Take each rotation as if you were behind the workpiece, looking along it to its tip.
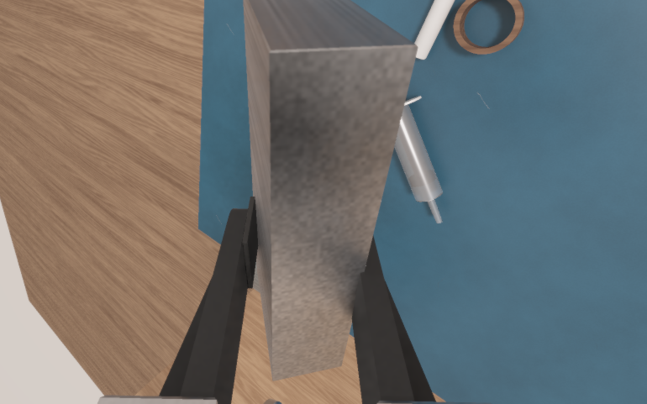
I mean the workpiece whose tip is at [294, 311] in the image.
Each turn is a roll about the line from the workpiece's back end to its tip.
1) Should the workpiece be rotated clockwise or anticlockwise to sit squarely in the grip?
Clockwise
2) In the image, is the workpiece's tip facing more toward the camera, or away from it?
Away
